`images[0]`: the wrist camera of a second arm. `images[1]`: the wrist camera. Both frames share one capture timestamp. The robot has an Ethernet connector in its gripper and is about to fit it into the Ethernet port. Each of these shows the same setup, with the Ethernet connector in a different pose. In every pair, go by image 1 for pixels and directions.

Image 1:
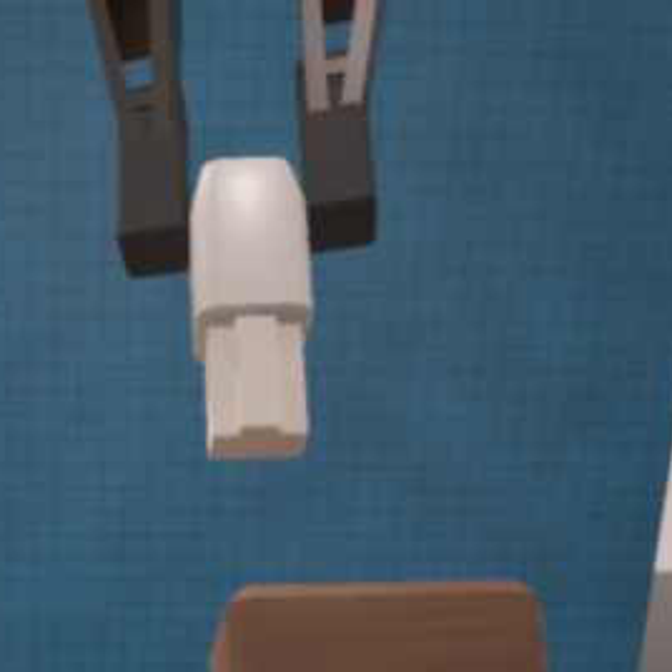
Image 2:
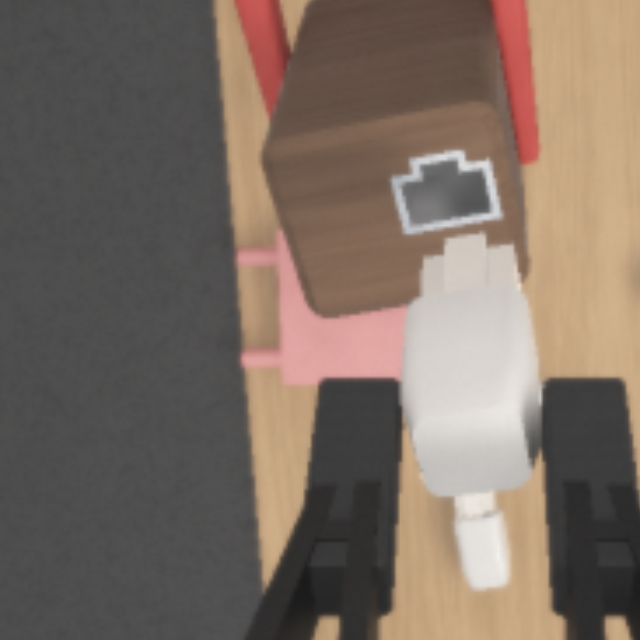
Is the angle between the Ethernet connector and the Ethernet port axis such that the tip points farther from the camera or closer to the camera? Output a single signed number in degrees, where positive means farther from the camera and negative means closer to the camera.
0.0

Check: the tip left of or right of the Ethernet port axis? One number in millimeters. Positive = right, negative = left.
-3.7

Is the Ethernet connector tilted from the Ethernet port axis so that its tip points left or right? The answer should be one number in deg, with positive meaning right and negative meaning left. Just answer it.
0.0

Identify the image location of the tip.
(257, 447)

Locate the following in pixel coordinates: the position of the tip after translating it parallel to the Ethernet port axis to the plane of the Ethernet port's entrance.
(266, 613)

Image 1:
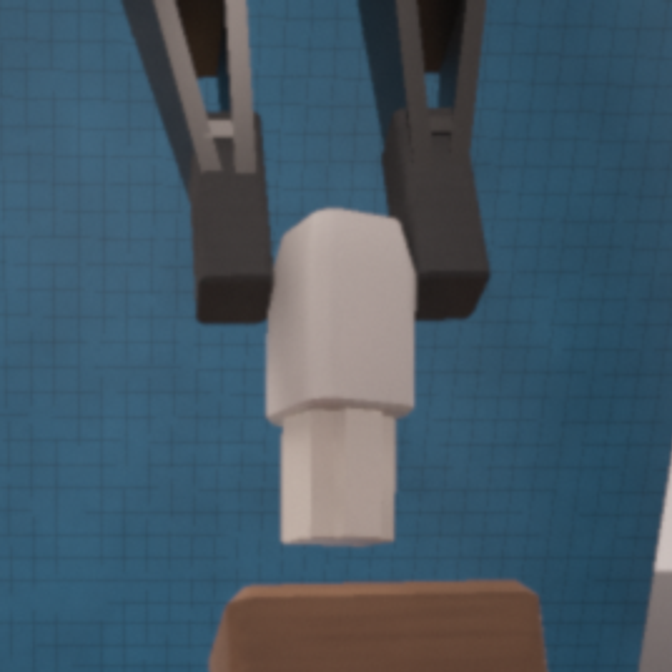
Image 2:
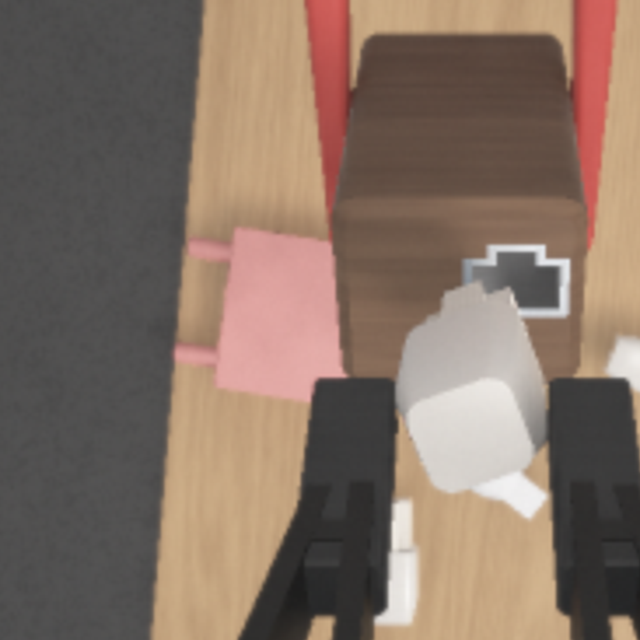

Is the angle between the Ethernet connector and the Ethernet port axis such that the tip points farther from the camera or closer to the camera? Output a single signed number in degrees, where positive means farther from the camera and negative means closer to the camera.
14.6

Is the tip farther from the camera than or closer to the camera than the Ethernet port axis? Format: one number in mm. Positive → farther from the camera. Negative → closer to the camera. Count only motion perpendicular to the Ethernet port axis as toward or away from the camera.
1.1

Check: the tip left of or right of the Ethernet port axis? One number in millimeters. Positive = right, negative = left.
5.3

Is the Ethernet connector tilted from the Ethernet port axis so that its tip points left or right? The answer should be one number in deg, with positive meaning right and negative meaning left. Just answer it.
-4.1

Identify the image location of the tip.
(337, 542)

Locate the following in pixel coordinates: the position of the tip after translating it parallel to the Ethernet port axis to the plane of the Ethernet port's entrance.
(342, 611)
